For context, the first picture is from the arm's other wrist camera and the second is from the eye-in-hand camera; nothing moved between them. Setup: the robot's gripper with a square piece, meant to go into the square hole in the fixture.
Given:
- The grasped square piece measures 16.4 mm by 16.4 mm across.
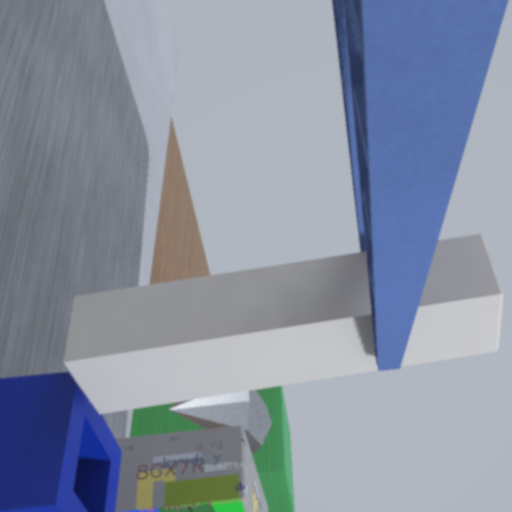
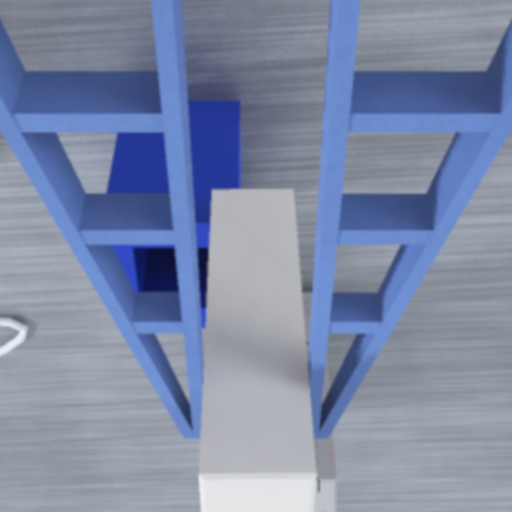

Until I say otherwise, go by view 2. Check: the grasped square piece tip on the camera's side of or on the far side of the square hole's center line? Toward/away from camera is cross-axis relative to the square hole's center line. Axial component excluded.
camera's side

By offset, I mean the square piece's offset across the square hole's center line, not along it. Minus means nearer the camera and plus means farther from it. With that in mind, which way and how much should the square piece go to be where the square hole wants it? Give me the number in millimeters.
+16.0 mm

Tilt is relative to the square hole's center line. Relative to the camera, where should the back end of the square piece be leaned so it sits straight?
Away from the camera

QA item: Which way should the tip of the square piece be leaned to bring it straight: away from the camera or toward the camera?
The tip should be leaned 4° toward the camera.

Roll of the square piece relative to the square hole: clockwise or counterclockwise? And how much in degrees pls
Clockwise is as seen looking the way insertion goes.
0 degrees
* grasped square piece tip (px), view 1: (84, 356)
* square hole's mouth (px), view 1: (93, 474)
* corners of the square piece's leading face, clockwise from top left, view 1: (72, 301), (103, 351), (95, 410), (62, 362)
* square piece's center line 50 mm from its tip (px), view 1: (340, 316)
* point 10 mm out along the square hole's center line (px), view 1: (146, 468)
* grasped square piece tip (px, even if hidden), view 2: (252, 224)
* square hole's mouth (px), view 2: (173, 278)
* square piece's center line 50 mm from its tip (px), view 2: (255, 381)
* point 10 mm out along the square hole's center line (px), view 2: (171, 308)
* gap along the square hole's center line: 0.8 mm
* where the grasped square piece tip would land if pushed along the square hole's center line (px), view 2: (252, 222)
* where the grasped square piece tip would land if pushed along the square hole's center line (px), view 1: (80, 356)

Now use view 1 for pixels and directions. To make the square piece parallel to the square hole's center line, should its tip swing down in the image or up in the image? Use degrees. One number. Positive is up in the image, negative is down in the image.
3

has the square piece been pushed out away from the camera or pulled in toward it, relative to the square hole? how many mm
pulled in toward the camera, 1.0 mm
